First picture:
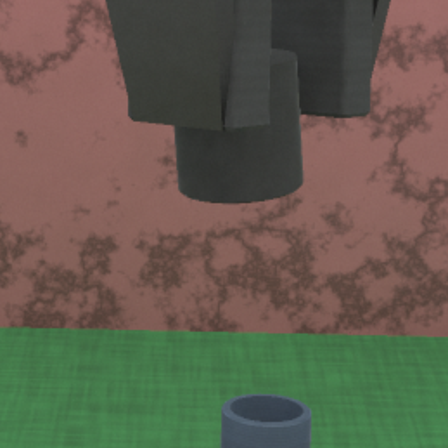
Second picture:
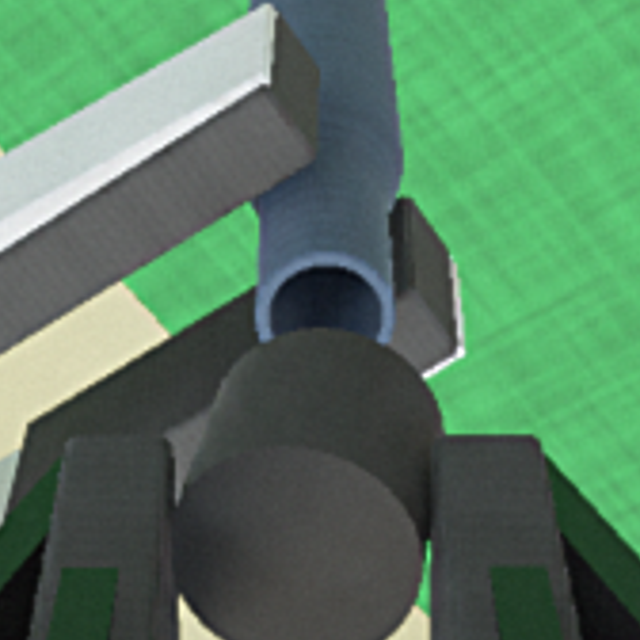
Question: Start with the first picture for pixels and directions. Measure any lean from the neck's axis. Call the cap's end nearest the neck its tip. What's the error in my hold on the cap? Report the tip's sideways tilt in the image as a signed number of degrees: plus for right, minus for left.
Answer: 4.8°
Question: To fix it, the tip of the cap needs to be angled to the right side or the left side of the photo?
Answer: It needs to be angled to the left side.
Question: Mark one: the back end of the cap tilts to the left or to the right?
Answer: left
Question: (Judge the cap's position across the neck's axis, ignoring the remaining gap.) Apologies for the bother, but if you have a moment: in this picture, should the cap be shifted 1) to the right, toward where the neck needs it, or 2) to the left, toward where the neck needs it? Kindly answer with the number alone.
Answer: 1
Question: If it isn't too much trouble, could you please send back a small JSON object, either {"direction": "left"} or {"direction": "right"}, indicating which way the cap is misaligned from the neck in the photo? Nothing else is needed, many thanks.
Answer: {"direction": "left"}
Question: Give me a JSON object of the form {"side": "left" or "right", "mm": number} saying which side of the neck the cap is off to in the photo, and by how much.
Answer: {"side": "left", "mm": 3.7}
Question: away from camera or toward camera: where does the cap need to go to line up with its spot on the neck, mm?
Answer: toward camera, 2.4 mm
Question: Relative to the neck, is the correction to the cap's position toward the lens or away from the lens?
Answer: Toward the lens
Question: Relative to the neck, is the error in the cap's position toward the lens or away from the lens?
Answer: Away from the lens
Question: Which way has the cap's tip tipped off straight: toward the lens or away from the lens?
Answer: Away from the lens, by 6.8°.
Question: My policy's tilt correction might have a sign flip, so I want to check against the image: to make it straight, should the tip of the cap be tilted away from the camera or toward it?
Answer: The tip should be tilted toward the camera.
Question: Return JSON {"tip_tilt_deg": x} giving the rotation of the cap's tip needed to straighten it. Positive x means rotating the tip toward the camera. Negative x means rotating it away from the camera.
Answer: {"tip_tilt_deg": 6.8}
